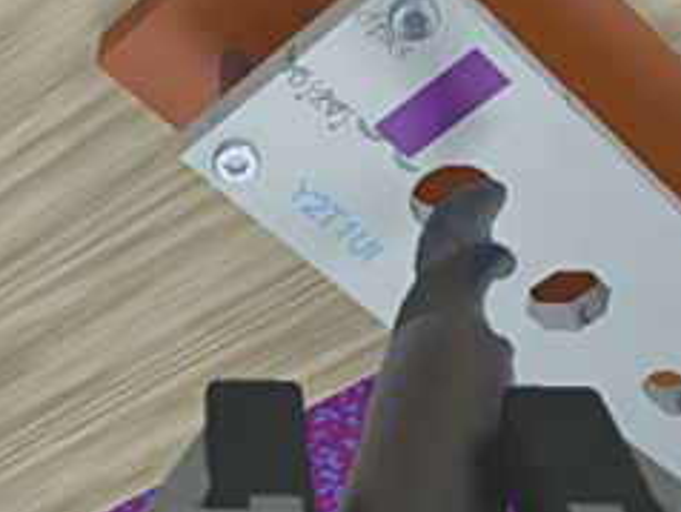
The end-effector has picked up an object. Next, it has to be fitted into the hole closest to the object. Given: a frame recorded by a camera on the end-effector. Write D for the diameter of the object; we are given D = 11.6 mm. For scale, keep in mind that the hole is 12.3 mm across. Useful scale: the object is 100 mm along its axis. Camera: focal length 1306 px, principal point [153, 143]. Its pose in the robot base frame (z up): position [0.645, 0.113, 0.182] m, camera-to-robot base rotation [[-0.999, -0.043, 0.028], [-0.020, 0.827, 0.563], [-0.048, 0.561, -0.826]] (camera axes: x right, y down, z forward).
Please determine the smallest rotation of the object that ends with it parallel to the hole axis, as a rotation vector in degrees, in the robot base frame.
[-21, -14, 0]

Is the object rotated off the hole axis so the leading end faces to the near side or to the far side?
far side

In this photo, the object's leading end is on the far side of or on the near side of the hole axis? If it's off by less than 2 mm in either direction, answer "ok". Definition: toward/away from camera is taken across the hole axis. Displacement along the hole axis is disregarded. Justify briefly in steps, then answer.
Leading end at [472, 214], hole at [453, 199]
Gap along the axis ≈ 10.3 mm
Pushed straight in, it lands at [461, 168]
Its miss has a component of 28.5 px to the near side
Scale that way ≈ 5.81 px/mm
Offset = 28.5 / 5.81 = 4.9 mm
Final answer: near side

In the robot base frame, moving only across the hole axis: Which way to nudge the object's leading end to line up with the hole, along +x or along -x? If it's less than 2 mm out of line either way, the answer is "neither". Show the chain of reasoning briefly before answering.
Move right ≈ -1.9 mm, along [-0.94, -0.33, 0.00]
Move to the far side ≈ 4.9 mm, along [-0.33, 0.94, 0.00]
x: -1.9 × -0.94 + 4.9 × -0.33 = 0.2 mm
Final answer: neither

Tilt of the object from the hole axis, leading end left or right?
right

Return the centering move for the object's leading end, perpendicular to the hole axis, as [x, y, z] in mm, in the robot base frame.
[0.2, 5.3, 0.0]

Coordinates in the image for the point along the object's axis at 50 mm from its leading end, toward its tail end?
[451, 348]

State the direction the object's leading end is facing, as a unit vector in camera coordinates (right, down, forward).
[0.27, -0.20, 0.94]

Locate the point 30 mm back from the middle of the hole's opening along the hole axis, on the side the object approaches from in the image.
[489, 348]
